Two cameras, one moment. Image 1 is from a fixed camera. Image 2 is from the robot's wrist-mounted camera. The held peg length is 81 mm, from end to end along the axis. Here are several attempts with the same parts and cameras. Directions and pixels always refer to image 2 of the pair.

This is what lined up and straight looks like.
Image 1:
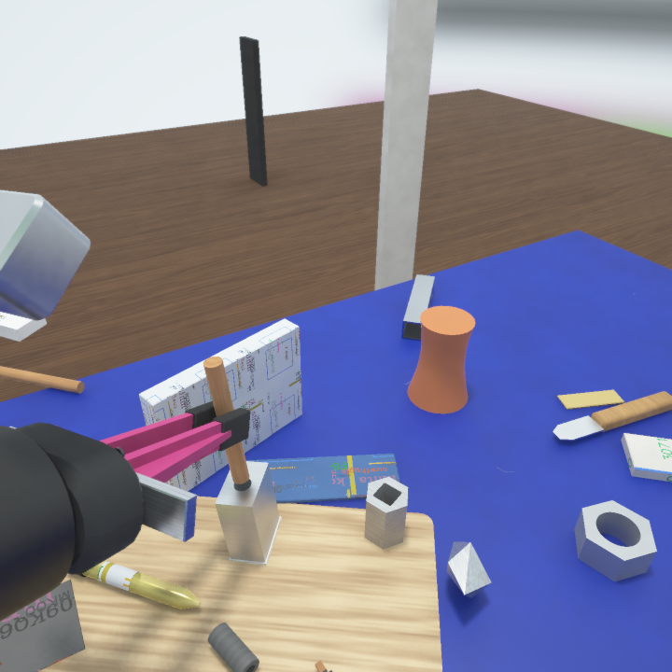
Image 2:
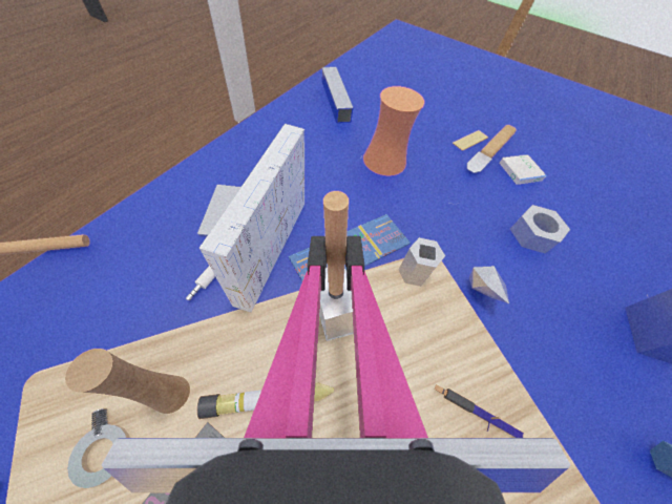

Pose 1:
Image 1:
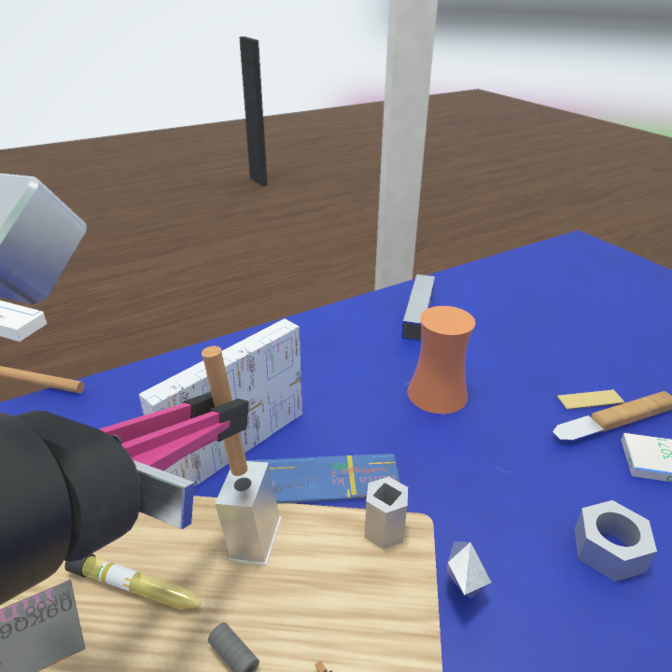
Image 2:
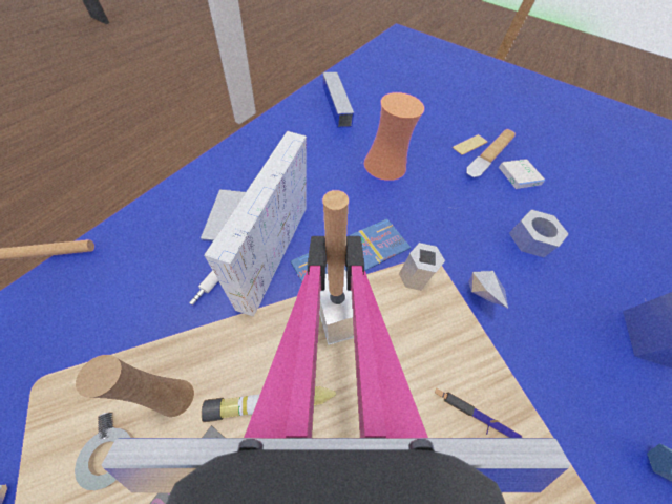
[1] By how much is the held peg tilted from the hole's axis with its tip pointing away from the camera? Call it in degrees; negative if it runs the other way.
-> 0

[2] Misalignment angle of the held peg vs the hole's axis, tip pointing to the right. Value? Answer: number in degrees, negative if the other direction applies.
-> 0

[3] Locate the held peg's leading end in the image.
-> (336, 288)
